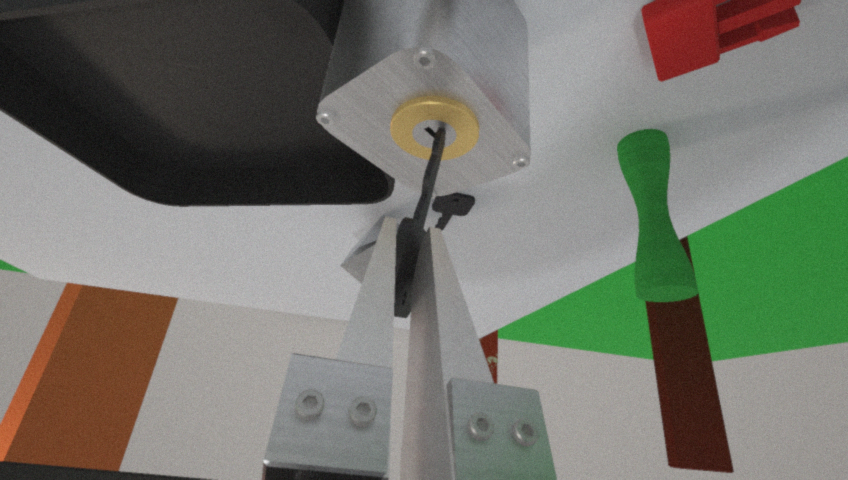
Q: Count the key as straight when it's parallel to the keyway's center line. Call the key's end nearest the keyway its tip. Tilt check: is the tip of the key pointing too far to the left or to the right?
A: right

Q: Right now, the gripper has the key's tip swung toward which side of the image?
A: Right

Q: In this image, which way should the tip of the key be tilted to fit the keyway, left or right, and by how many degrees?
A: Left, 9 degrees

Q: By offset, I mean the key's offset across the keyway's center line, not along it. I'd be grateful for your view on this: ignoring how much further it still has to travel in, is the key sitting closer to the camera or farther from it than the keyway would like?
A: closer

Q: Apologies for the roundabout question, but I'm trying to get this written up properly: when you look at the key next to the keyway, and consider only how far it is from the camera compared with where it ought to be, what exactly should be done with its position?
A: Move it farther from the camera

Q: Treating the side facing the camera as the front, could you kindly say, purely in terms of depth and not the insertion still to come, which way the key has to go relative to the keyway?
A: Toward the back

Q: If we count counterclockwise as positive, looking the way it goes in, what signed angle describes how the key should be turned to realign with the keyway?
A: 31°

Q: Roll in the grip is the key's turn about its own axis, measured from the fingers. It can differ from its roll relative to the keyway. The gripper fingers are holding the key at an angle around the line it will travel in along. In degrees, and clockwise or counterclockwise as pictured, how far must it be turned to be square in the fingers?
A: 24 degrees, clockwise

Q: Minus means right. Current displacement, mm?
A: -2.3 mm

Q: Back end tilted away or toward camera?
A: away

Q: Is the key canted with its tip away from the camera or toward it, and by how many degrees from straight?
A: Tip toward the camera, 14°

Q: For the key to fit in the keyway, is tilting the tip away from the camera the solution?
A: Yes
